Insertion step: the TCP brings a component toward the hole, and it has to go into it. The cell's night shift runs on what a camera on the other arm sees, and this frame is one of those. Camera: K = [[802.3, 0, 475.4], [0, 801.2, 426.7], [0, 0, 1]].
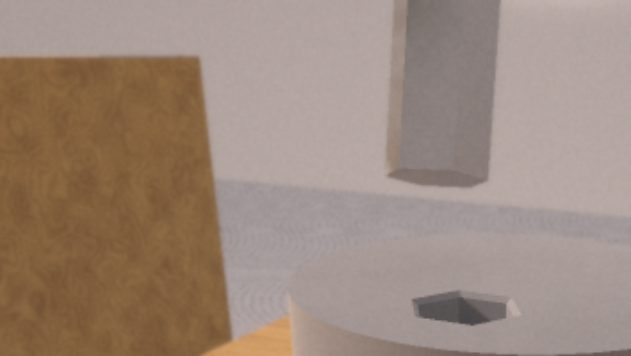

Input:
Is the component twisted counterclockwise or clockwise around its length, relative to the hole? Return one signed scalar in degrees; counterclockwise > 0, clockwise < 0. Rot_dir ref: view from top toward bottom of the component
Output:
12
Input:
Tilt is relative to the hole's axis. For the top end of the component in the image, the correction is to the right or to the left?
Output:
left
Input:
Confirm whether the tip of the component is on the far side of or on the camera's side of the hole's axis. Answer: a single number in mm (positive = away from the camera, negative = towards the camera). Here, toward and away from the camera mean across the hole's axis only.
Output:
-2.1
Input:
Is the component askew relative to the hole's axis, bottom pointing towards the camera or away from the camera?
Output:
Towards
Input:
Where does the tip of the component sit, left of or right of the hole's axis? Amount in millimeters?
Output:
4.8 mm left
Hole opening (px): (465,306)
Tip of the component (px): (435,178)
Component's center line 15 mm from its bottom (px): (442,75)
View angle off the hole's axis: 73°
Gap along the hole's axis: 20.7 mm
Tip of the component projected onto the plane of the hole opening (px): (436,310)
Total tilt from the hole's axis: 18°
